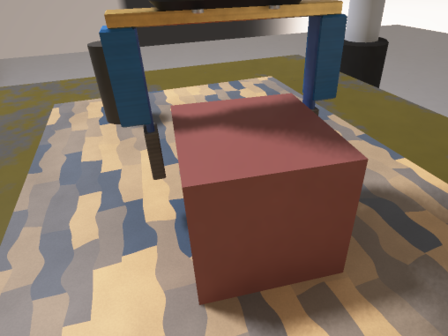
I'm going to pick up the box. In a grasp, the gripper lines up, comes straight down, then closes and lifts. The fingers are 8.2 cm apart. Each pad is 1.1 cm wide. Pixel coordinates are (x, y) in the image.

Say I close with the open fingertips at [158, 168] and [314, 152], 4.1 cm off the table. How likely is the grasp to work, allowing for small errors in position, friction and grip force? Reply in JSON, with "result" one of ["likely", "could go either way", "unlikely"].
{"result": "likely"}
